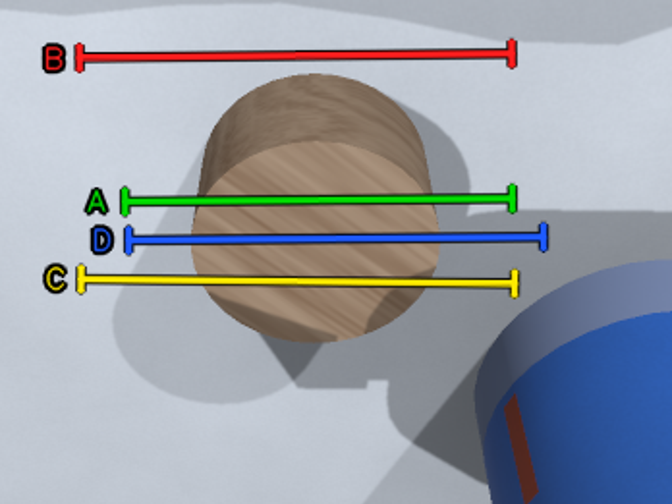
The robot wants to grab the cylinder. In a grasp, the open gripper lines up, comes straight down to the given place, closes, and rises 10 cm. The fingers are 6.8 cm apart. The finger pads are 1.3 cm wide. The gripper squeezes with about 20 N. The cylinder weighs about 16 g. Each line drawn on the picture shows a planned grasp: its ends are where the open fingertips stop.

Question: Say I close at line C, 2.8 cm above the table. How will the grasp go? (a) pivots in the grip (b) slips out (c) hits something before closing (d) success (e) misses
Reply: e
